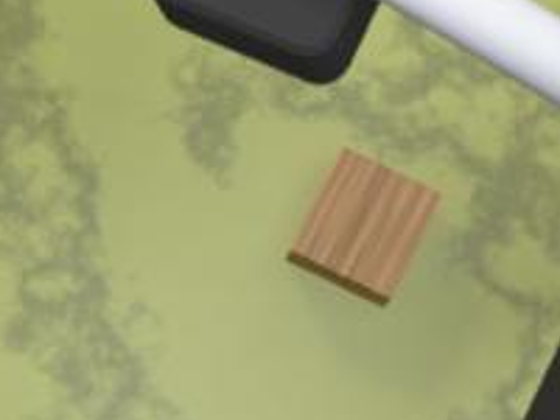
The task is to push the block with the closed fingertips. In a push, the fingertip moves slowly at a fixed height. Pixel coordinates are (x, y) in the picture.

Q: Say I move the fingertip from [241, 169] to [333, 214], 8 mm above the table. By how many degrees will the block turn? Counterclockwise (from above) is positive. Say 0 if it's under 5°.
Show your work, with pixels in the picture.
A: In the picture, it goes mostly right.
The center of mass is at [362, 227].
The push's line passes through the center of mass.
Pushing right, through the center of mass, slides it with almost no turn.
Answer: 0
